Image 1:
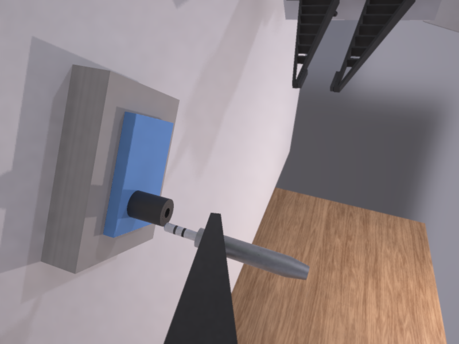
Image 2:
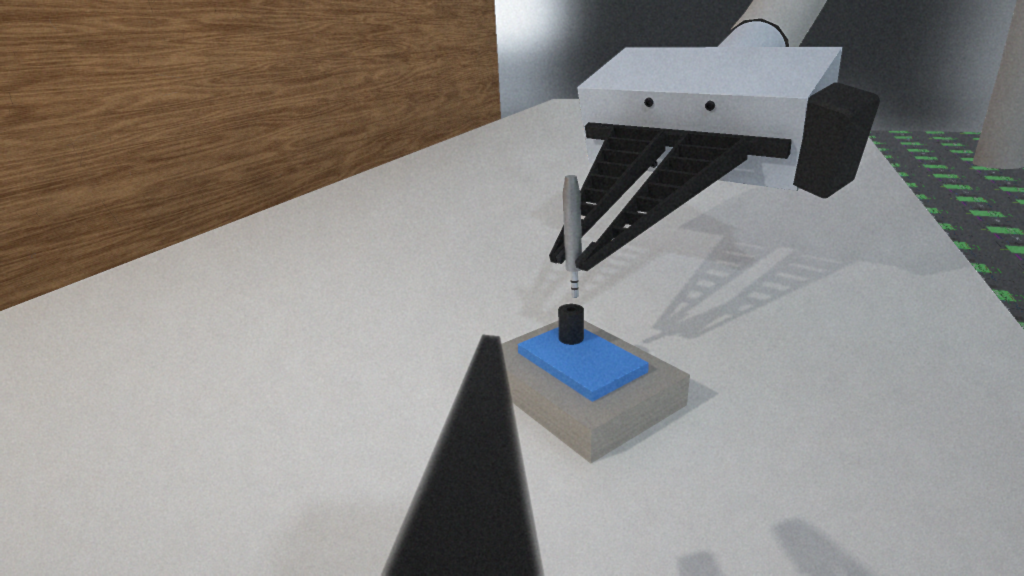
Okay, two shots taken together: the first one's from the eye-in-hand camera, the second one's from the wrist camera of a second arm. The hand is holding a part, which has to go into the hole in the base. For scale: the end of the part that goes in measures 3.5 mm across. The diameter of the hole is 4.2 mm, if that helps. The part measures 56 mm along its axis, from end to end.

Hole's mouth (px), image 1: [167, 212]
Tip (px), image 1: [165, 226]
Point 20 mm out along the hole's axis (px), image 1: [212, 225]
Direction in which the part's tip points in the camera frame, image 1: [-0.94, -0.25, 0.24]
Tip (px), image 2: [575, 297]
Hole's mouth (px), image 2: [571, 309]
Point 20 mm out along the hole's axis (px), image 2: [571, 268]
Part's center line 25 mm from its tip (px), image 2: [573, 245]
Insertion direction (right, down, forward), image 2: [0.05, 0.91, 0.42]
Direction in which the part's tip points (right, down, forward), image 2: [0.08, 0.91, 0.40]
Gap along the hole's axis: 3 mm
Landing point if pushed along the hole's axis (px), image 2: [575, 302]
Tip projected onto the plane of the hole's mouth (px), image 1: [158, 224]
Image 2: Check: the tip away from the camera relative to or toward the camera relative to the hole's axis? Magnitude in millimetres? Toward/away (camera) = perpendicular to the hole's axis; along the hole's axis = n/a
7 mm away
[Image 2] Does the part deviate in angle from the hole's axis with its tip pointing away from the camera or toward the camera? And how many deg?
0.8° toward
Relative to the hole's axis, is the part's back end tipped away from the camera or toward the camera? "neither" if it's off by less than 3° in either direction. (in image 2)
neither
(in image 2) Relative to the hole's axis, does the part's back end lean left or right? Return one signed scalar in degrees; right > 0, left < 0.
-1.9
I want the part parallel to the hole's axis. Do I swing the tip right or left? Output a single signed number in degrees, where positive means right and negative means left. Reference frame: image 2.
-1.9
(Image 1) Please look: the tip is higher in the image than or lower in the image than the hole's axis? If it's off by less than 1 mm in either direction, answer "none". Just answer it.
Lower
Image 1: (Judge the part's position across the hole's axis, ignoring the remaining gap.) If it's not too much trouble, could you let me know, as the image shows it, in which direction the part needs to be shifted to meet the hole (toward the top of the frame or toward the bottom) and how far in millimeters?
Toward the top of the frame, 5 mm
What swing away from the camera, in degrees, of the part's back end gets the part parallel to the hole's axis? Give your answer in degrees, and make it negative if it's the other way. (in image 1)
-1.4
